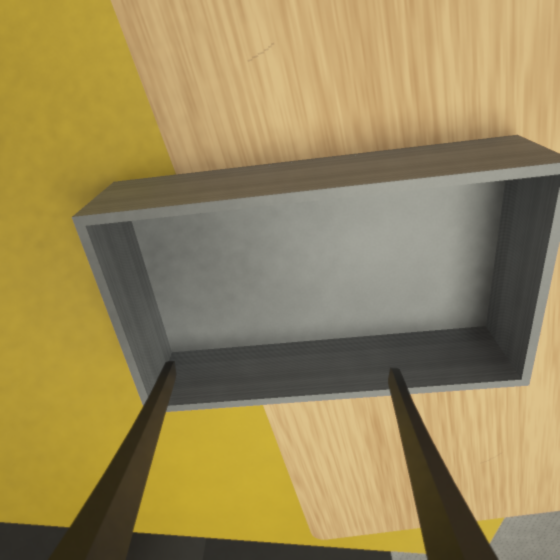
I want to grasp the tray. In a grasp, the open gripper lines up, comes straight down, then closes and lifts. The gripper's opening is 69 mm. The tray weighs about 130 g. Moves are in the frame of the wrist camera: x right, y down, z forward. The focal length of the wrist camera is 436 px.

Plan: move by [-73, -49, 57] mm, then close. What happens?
It's held firmly, and lifts cleanly.

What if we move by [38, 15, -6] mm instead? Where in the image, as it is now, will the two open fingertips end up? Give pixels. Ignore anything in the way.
[294, 420] and [517, 427]

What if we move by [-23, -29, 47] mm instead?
[148, 277] and [308, 282]

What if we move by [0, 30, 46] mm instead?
[201, 414] and [361, 419]

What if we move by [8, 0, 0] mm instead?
[198, 367] and [412, 373]

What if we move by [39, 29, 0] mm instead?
[296, 456] and [510, 462]

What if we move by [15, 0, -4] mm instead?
[219, 369] and [438, 376]

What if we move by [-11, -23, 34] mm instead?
[168, 293] and [339, 298]
